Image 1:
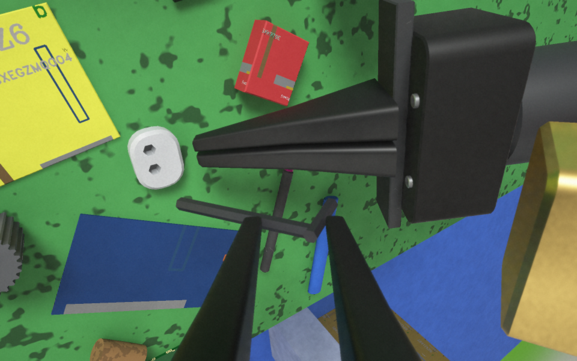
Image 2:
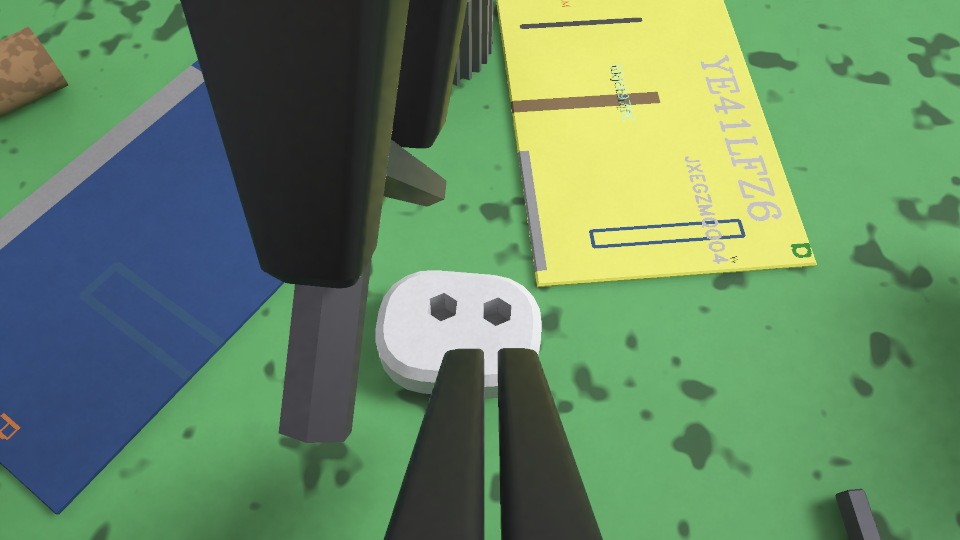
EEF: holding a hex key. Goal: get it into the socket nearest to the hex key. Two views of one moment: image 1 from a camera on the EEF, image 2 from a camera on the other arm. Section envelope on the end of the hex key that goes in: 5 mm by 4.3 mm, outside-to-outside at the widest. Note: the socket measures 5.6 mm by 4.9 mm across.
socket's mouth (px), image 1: (154, 169)
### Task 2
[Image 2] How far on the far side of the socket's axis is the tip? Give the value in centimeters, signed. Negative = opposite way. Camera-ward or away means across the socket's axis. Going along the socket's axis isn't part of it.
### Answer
-0.06
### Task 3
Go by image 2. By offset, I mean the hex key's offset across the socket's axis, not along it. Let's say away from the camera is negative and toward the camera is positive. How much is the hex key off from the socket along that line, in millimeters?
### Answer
+0.6 mm
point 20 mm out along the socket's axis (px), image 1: (166, 186)
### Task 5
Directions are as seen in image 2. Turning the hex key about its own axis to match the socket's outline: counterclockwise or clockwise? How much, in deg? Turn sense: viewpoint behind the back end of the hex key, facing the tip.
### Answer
counterclockwise, 2°
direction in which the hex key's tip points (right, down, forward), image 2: [0.04, -0.06, 1.00]
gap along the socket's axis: 3.58 cm
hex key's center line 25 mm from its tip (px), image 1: (235, 215)
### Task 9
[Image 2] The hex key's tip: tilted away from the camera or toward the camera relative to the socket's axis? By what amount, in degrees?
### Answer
away, 33°
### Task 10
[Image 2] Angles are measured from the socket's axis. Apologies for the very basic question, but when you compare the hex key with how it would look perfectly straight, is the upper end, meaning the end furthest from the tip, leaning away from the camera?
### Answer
No
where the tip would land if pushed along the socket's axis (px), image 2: (440, 310)
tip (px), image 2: (429, 188)
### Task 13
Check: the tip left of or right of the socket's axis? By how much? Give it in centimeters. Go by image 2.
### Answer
left, 0.04 cm
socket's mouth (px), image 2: (442, 306)
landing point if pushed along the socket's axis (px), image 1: (156, 169)
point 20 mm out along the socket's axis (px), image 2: (437, 246)
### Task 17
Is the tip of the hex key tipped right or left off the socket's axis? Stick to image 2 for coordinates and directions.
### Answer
right
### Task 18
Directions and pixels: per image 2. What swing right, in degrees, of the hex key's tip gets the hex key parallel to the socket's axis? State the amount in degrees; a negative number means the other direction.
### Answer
-5
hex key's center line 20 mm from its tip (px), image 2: (411, 179)
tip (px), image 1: (179, 203)
